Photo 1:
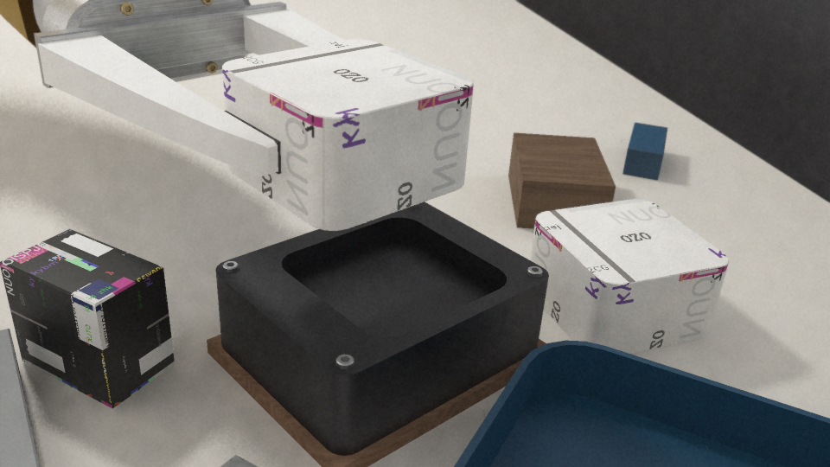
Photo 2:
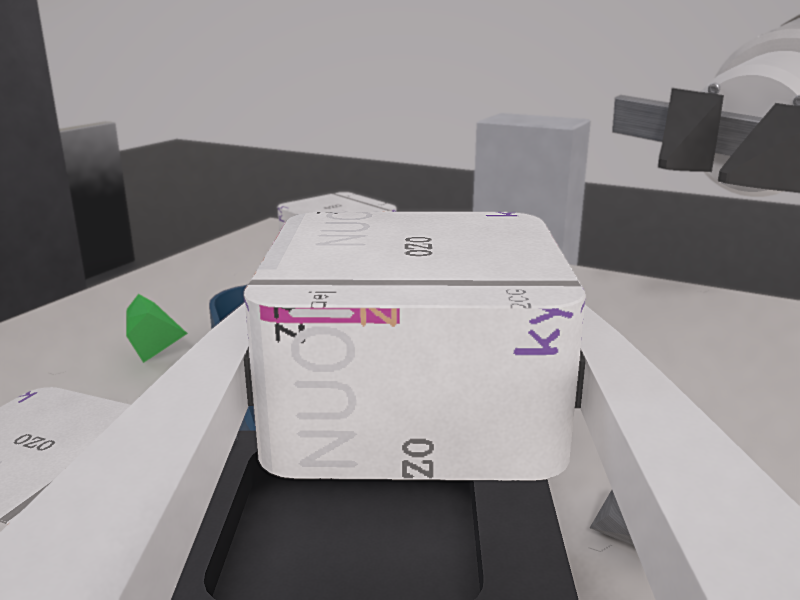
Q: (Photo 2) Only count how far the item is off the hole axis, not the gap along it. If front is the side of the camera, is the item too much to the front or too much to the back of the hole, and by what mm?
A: Too much to the front, 9.5 mm.

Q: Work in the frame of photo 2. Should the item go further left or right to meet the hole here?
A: left

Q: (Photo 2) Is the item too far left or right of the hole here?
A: right

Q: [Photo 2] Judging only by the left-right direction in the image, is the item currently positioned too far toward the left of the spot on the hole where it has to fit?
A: No
